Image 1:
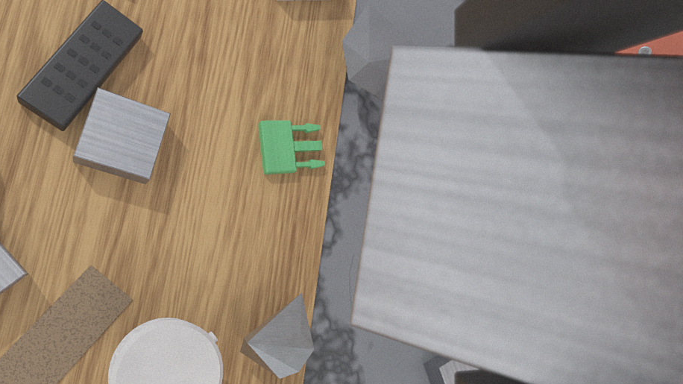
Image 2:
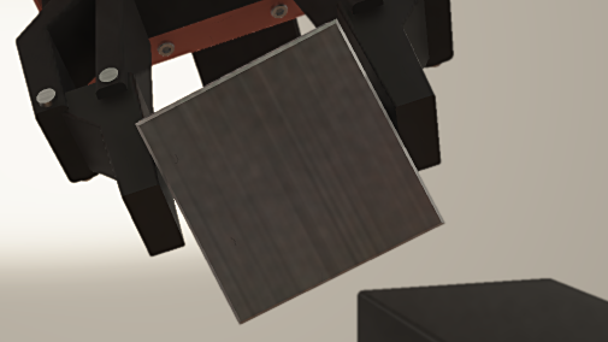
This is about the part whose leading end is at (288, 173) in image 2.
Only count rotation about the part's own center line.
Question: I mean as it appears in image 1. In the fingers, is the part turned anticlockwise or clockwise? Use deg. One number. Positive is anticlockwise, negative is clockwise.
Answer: -9

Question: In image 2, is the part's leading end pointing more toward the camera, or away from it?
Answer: Toward
